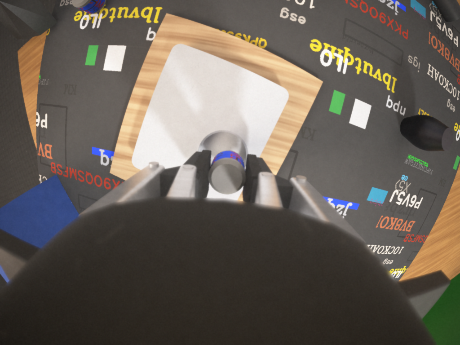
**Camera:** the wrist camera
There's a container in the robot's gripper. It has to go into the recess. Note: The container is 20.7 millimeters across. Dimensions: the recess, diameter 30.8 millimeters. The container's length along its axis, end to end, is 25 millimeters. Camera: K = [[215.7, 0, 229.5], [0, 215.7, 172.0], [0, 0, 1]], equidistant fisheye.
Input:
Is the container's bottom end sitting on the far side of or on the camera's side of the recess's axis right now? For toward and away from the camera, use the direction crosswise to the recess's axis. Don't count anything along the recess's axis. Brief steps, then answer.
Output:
Leading end at (228, 165), recess at (222, 155)
Gap along the axis ≈ 2.8 mm
Pushed straight in, it lands at (228, 163)
Its miss has a component of 7.8 px away from the camera
Scale that way ≈ 1.46 px/mm
Offset = 7.8 / 1.46 = 5.3 mm
Answer: Far side

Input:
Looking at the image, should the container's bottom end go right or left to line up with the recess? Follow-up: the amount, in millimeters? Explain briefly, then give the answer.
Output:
Leading end at (228, 165), recess at (222, 155)
Gap along the axis ≈ 2.8 mm
Pushed straight in, it lands at (228, 163)
Its miss has a component of 6.1 px right
Scale that way ≈ 1.52 px/mm
Offset = 6.1 / 1.52 = 4.0 mm
Answer: Left, 4.0 mm

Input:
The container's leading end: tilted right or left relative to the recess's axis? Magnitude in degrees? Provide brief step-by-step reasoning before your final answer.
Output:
Leading end at (228, 165)
20 mm back along its center line: (227, 175)
If it were straight, that would be at (227, 175)
The difference has a component of 0.5 px left
At about 1.79 px/mm, that's 0.5 / 1.79 = 0.3 mm
Its back end leans asin(0.3 / 20) = 1° that way, so its leading end points right
Answer: Right, 1 degree

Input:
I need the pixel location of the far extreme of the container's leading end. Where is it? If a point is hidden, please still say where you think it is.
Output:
(226, 177)

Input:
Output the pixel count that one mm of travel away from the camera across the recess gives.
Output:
1.5

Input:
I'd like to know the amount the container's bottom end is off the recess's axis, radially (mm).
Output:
6.7 mm
